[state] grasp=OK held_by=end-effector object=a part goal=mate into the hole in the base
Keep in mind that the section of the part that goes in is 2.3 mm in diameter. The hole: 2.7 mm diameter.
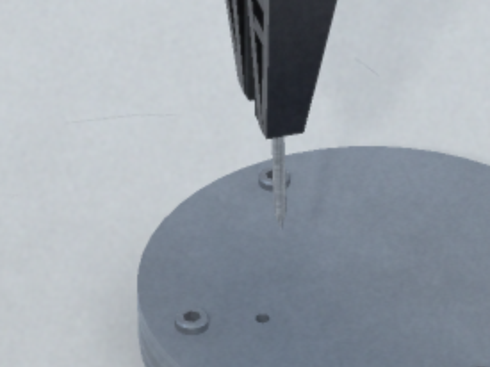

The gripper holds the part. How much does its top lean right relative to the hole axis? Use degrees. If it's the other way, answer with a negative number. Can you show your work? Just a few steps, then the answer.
Tip at (281, 228)
10 mm back along its center line: (279, 176)
If it were straight, that would be at (280, 182)
The difference has a component of 1.5 px left
At about 5.56 px/mm, that's 1.5 / 5.56 = 0.3 mm
Its top leans asin(0.3 / 10) = 2° that way, so its tip points right
Answer: -2

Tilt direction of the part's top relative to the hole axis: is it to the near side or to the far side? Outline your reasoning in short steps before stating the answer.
Tip at (281, 228)
10 mm back along its center line: (279, 176)
If it were straight, that would be at (280, 182)
The difference has a component of 8.4 px to the far side
At about 3.15 px/mm, that's 8.4 / 3.15 = 2.7 mm
Its top leans asin(2.7 / 10) = 16° that way, so its tip points to the near side
Answer: Far side

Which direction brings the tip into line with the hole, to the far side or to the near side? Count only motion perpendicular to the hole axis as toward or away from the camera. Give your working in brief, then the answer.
Tip at (281, 228), hole at (262, 318)
Gap along the axis ≈ 22.2 mm
Pushed straight in, it lands at (281, 326)
Its miss has a component of 8.4 px to the near side
Scale that way ≈ 3.27 px/mm
Offset = 8.4 / 3.27 = 2.6 mm
Answer: Far side

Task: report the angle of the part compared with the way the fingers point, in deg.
19°

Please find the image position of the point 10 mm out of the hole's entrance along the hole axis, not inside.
(262, 274)
